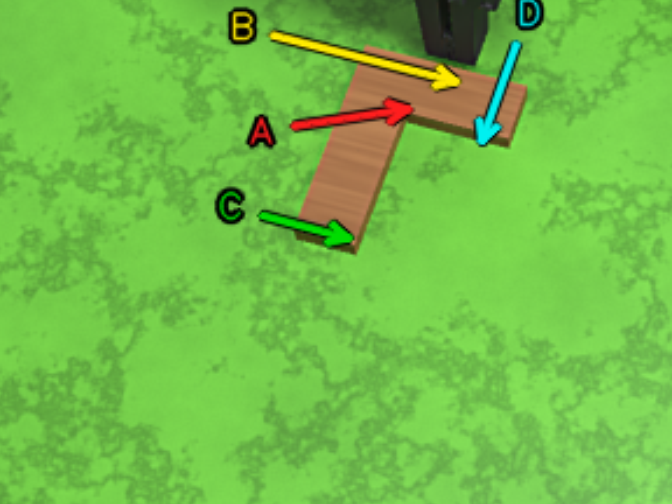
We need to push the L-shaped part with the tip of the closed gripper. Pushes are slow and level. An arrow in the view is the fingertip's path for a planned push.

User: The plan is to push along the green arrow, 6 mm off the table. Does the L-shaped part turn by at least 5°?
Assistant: Yes.
